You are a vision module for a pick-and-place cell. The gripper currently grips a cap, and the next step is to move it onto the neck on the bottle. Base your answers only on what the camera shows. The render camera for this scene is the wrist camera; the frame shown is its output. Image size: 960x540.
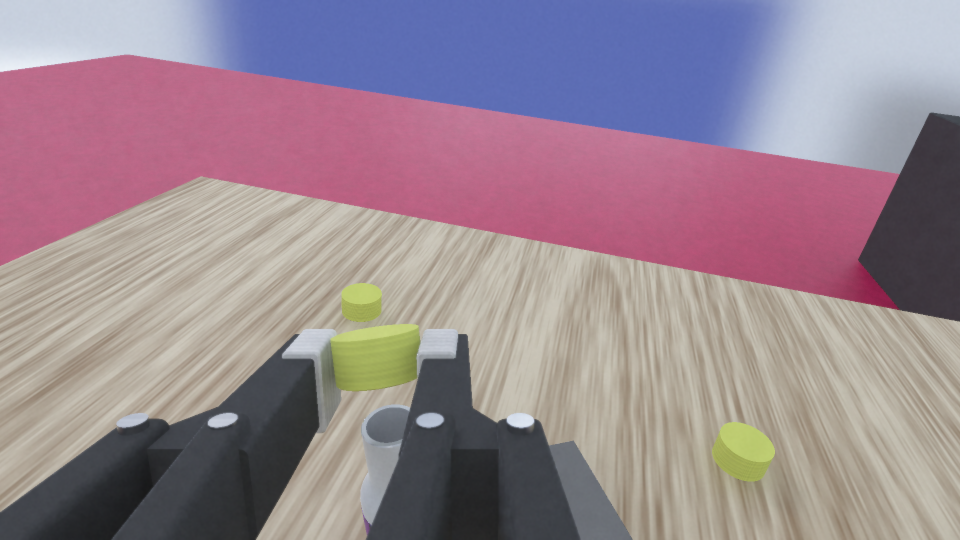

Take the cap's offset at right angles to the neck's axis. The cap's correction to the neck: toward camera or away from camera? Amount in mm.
Toward camera, 1.1 mm.
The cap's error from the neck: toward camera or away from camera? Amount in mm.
Away from camera, 1.1 mm.
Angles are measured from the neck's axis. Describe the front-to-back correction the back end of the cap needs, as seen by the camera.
Leaning toward the camera
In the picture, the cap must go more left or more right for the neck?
More right
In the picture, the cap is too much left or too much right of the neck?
Too much left
